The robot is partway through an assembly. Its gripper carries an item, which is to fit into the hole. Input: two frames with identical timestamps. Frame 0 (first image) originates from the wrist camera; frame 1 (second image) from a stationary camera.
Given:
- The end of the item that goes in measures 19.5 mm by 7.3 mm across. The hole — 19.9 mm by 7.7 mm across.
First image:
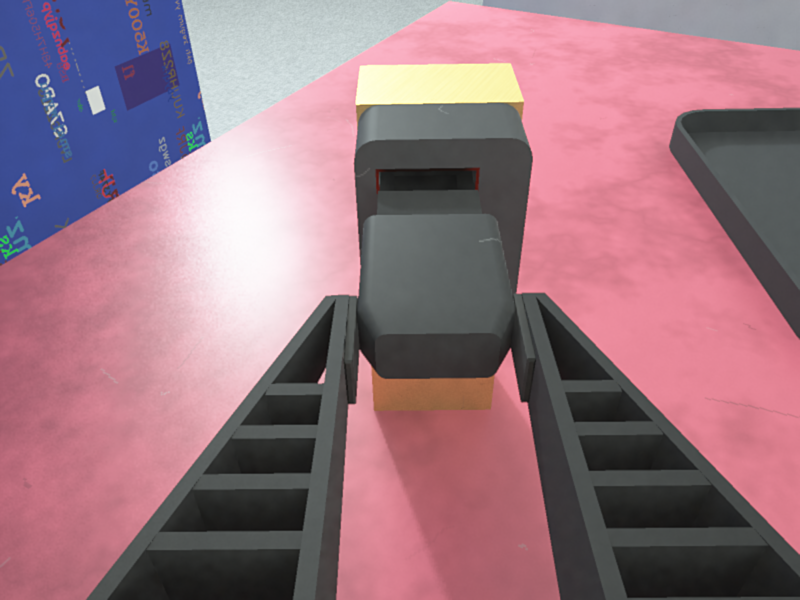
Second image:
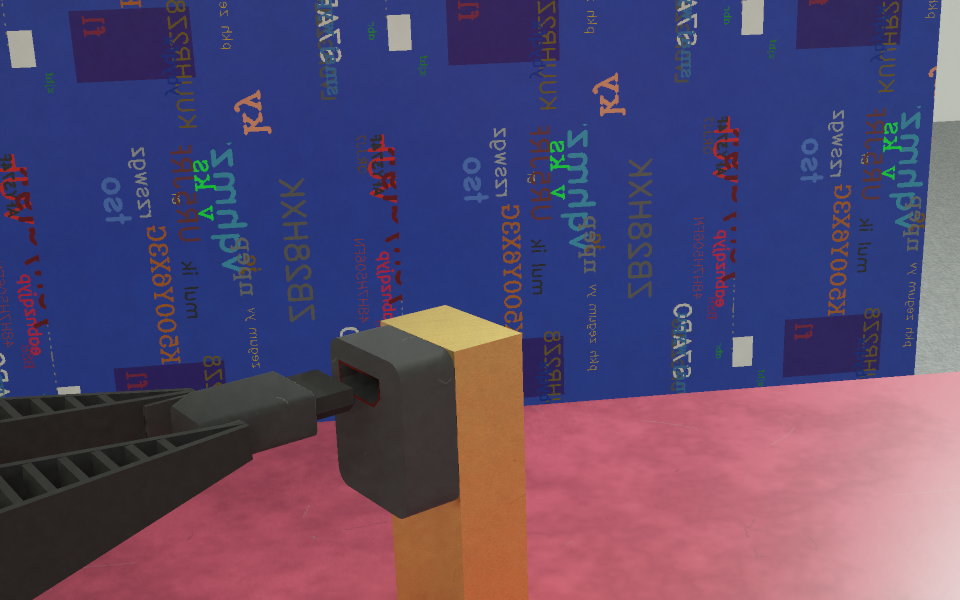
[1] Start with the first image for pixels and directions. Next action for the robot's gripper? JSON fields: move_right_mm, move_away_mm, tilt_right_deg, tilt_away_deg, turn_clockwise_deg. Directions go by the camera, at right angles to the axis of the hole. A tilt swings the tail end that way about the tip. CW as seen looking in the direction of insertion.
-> {"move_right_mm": 0.2, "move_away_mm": 0.0, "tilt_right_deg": 0, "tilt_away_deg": 0, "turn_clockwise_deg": 0}
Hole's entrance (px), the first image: (427, 187)
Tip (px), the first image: (427, 206)
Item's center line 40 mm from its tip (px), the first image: (436, 342)
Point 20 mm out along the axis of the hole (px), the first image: (430, 242)
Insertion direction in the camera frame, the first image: [0.00, -0.64, 0.77]
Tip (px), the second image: (336, 390)
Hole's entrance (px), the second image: (359, 384)
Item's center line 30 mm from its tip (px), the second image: (234, 419)
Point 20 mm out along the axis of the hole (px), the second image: (294, 402)
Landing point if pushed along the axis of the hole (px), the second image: (359, 384)
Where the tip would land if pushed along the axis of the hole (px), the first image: (426, 187)

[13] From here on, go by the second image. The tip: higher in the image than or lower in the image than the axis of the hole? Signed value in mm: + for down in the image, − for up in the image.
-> -0.1
